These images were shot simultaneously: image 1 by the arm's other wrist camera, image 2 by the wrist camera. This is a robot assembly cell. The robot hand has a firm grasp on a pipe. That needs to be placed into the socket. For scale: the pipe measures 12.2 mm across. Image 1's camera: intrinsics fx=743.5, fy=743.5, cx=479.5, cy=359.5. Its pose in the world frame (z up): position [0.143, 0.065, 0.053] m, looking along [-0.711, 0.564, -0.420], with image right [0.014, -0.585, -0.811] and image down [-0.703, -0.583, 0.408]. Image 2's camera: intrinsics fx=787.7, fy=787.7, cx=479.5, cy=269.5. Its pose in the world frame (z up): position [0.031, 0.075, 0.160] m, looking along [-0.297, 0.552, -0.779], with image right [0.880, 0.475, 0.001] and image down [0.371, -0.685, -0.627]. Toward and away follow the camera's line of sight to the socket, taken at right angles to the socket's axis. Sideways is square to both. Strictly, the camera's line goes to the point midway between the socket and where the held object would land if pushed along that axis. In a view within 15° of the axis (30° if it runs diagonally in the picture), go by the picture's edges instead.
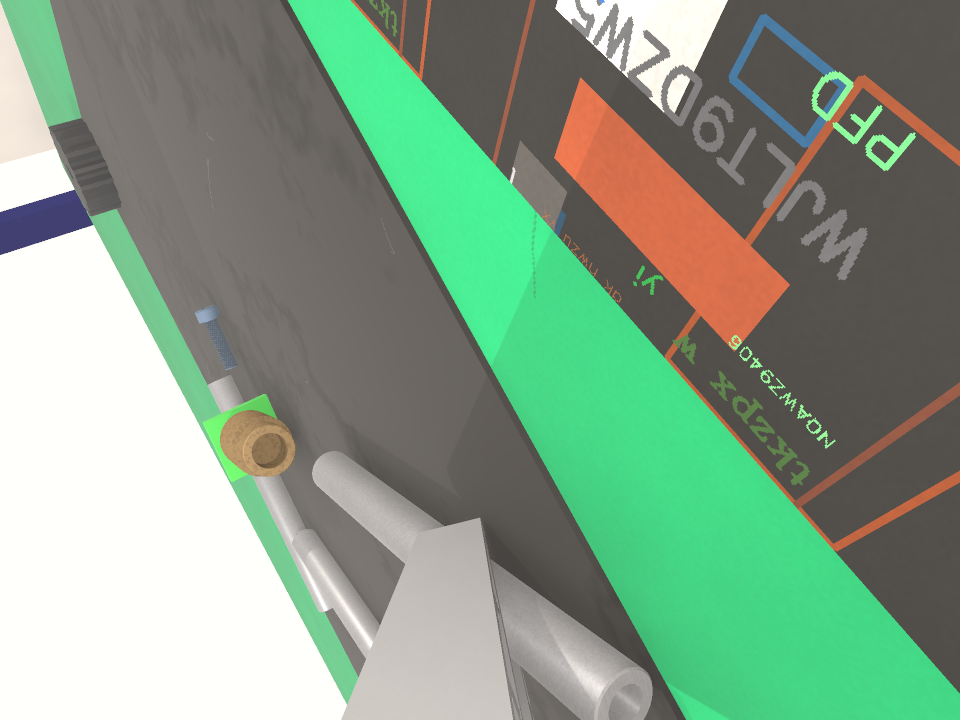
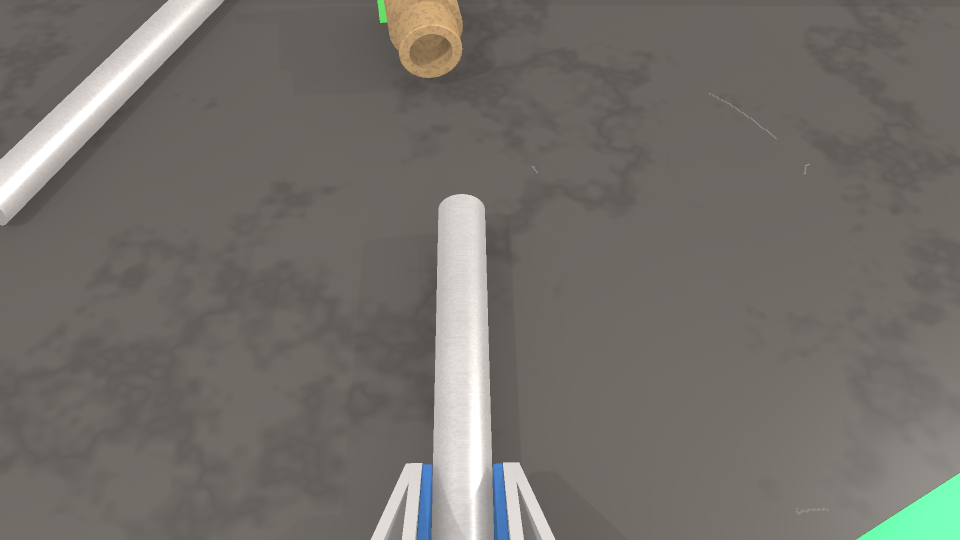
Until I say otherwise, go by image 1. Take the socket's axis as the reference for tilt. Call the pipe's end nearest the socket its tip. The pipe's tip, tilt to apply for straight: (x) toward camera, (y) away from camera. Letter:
y
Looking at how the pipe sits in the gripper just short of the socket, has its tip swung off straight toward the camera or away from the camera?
Its tip has swung 7.3° toward the camera.
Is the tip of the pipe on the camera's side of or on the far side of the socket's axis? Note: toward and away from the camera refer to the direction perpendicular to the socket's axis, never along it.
far side
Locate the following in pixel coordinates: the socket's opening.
(270, 450)
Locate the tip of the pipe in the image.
(331, 470)
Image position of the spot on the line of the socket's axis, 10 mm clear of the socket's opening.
(276, 454)
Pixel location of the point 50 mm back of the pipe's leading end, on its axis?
(404, 528)
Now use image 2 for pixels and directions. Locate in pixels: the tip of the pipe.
(461, 210)
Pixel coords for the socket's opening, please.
(431, 52)
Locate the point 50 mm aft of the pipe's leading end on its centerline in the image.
(462, 374)
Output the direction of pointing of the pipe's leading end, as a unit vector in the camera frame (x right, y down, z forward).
[-0.02, -0.78, 0.62]
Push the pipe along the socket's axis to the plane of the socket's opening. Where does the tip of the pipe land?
(432, 66)
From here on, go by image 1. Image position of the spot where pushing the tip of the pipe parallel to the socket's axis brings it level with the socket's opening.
(282, 444)
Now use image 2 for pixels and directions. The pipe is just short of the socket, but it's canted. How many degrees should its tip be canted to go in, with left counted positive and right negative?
+8.4°
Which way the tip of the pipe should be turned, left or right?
It should be turned to the left.
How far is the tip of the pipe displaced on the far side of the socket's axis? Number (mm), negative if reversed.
+5.2
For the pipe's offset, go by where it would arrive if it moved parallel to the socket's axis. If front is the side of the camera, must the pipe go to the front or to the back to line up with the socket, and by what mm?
To the front, 5.2 mm.
